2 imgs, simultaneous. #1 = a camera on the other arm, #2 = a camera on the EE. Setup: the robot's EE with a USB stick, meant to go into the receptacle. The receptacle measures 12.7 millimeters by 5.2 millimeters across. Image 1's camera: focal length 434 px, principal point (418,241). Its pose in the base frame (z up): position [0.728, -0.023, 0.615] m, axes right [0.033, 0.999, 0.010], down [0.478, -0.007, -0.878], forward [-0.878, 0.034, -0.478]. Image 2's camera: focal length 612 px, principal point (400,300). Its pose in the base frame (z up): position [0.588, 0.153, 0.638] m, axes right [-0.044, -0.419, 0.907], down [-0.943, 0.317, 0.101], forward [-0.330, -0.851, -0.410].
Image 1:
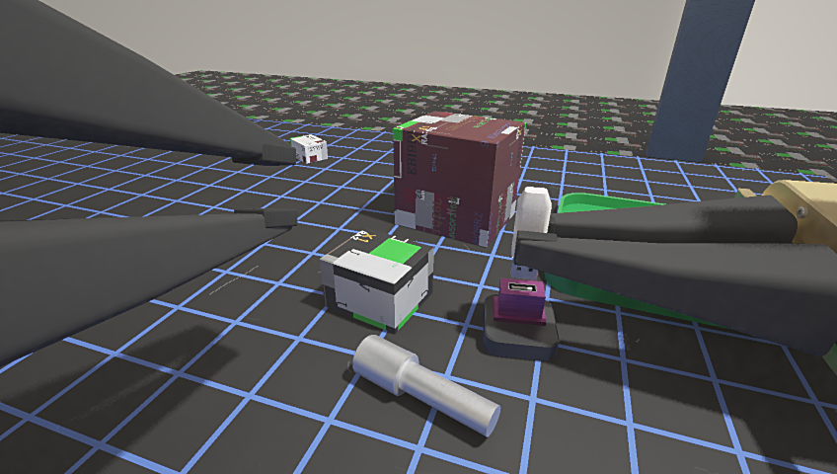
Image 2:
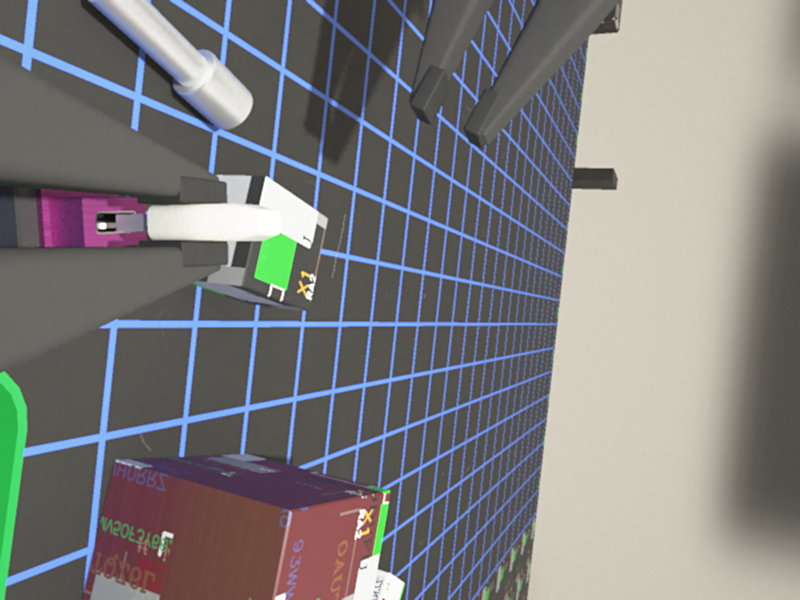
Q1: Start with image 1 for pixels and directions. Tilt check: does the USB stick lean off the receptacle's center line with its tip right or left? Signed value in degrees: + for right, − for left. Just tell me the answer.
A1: 0

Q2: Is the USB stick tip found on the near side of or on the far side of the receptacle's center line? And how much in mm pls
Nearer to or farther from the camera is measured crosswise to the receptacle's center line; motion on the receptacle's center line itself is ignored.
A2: 0.1 mm to the far side

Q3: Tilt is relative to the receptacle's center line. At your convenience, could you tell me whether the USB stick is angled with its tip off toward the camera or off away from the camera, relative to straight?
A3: Away

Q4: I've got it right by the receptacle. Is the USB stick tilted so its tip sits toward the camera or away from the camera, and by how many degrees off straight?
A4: Tip away from the camera, 3°

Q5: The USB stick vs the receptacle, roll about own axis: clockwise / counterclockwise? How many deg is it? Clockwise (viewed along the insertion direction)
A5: 4° clockwise

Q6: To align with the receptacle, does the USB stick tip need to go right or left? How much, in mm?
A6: 0.3 mm right

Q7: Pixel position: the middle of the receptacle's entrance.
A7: (522,287)

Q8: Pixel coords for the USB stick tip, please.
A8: (523,276)

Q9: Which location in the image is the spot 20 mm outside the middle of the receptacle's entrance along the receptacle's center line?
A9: (527,251)

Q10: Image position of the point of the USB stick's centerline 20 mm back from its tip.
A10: (528,240)

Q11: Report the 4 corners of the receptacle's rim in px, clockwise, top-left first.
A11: (508,283), (535,285), (536,291), (509,289)

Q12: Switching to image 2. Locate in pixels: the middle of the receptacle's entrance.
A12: (116,222)

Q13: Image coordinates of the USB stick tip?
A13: (133,223)

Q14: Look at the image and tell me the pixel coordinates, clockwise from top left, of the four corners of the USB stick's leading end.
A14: (115,214), (150,216), (151,232), (115,231)

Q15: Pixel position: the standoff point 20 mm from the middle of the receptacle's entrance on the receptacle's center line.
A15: (170,225)

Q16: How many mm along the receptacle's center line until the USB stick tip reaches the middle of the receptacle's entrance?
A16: 6.3 mm

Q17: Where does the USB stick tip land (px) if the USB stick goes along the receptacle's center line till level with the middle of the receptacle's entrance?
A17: (117,222)

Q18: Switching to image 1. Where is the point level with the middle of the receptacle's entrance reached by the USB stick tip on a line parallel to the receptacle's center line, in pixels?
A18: (521,287)

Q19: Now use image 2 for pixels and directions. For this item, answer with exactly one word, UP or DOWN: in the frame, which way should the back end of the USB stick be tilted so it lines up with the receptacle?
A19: DOWN

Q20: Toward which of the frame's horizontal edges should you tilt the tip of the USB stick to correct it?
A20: Toward the top edge
